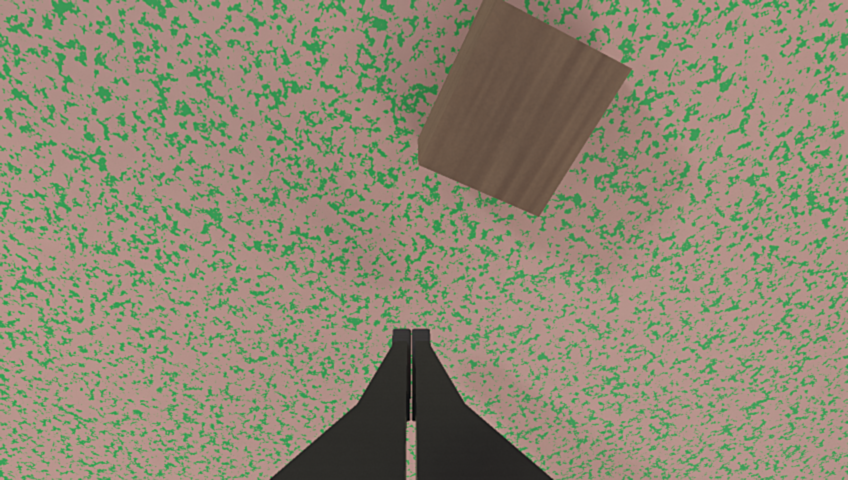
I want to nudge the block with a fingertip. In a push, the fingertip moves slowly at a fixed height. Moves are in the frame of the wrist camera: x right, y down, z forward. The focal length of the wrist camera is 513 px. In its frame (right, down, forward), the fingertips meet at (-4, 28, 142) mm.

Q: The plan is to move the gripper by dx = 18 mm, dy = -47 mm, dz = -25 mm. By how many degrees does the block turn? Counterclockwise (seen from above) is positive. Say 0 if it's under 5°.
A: 0

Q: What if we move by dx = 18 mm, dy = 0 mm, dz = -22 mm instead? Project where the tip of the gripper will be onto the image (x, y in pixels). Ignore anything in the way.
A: (486, 360)

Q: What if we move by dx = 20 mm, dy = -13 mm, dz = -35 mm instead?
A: (504, 314)

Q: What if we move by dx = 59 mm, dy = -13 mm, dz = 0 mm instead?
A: (624, 294)
